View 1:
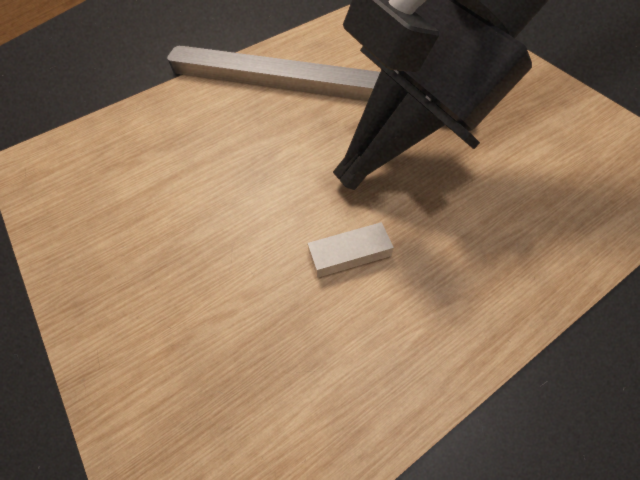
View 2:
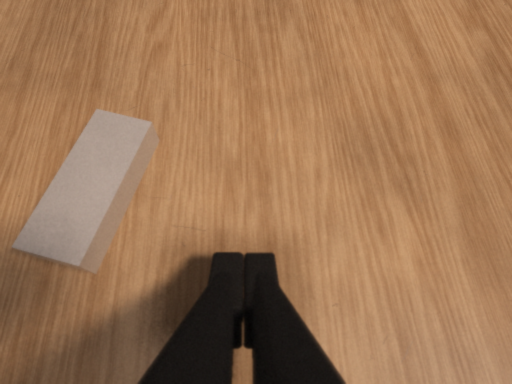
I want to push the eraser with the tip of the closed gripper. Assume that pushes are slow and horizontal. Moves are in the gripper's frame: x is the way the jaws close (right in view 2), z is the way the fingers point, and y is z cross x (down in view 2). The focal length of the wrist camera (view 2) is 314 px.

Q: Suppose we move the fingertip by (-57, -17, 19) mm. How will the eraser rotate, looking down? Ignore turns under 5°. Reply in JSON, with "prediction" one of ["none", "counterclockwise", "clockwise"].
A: {"prediction": "clockwise"}
